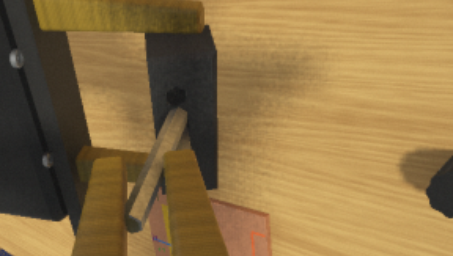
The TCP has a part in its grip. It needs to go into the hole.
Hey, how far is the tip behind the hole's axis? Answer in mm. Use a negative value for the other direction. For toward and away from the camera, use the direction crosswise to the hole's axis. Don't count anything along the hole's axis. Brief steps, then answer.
Tip at (178, 115), hole at (176, 97)
Gap along the axis ≈ 6.1 mm
Pushed straight in, it lands at (176, 101)
Its miss has a component of 4.0 px away from the viewer
Scale that way ≈ 3.56 px/mm
Offset = 4.0 / 3.56 = 1.1 mm
Answer: +1.1
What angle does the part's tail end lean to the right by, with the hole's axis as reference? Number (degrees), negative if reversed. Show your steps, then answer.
Tip at (178, 115)
30 mm back along its center line: (143, 196)
If it were straight, that would be at (191, 201)
The difference has a component of 47.2 px to the left
At about 5.28 px/mm, that's 47.2 / 5.28 = 8.9 mm
Its tail end leans asin(8.9 / 30) = 17° that way, so its tip points to the right
Answer: -17
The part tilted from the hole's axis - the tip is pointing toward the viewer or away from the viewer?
away
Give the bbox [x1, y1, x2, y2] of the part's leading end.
[170, 106, 187, 123]
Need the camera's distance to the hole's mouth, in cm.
11.9 cm
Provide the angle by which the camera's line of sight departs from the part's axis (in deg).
34°
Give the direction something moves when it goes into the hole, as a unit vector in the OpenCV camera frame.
[-0.04, -0.67, 0.74]
